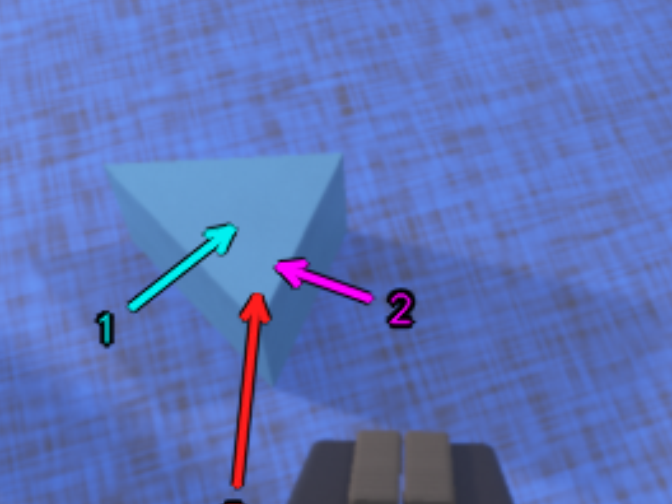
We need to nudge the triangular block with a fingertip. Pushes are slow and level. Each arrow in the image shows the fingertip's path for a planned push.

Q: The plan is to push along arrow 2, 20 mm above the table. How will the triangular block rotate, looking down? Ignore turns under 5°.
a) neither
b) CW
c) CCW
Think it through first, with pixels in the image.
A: The push goes from [368, 298] to [280, 266].
In the image, it goes mostly left.
The center of mass is at [243, 249].
The push's line passes through the center of mass.
Pushing left, through the center of mass, slides it with almost no turn.
Answer: a
